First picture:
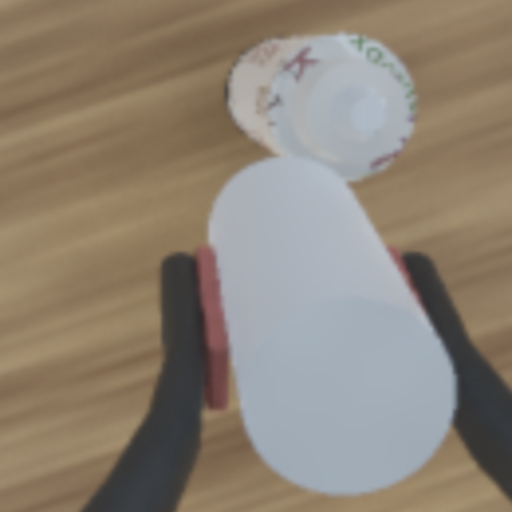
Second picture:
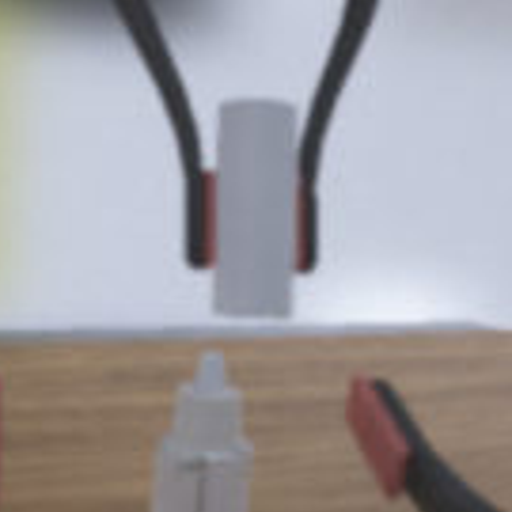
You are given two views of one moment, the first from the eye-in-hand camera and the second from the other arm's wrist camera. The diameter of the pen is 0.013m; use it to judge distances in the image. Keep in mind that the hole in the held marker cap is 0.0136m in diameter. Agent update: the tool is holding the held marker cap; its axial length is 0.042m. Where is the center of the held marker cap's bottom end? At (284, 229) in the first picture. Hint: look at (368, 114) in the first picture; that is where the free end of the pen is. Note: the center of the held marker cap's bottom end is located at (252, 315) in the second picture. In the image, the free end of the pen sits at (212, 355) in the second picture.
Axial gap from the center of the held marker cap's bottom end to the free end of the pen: 6 mm

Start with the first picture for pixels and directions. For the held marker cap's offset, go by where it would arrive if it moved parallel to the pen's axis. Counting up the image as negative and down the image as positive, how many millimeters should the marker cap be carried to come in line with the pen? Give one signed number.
-12 mm

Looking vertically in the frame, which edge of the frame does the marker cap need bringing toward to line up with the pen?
The top edge
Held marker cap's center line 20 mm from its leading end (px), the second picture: (255, 214)
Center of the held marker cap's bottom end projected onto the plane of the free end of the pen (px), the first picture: (278, 222)
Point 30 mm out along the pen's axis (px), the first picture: (433, 131)
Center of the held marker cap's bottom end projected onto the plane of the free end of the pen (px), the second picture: (249, 345)

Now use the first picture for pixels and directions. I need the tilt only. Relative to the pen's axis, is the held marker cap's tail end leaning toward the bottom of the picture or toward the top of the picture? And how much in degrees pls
Down, 10°
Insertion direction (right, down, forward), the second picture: [-0.05, 0.99, 0.15]

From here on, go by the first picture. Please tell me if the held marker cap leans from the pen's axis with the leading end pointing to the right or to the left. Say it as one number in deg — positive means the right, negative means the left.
0
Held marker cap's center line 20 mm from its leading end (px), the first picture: (310, 296)
